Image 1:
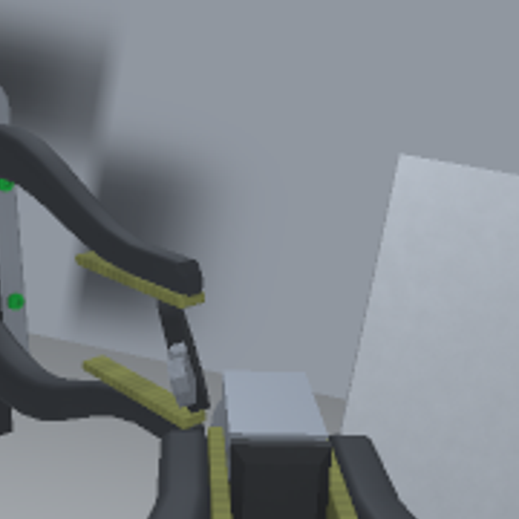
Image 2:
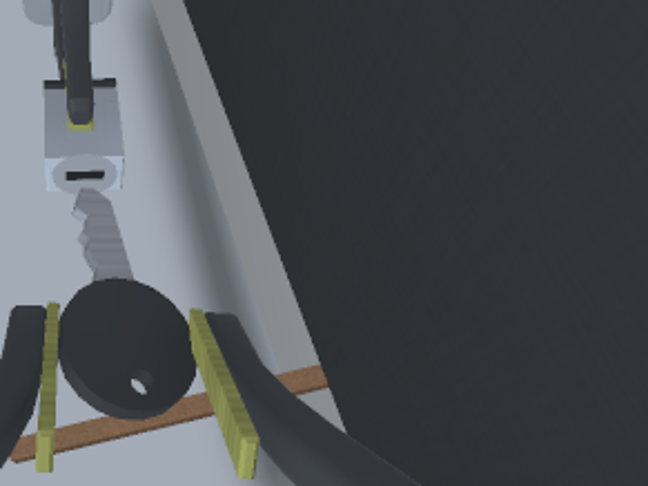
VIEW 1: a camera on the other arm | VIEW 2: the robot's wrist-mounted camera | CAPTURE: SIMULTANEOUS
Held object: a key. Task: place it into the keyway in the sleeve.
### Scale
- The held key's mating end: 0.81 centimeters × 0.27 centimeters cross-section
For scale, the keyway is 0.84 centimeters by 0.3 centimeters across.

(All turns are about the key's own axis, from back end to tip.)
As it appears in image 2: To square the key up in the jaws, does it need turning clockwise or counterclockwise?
Counterclockwise
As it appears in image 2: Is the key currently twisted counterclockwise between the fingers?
No
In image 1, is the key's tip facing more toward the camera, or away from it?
Toward
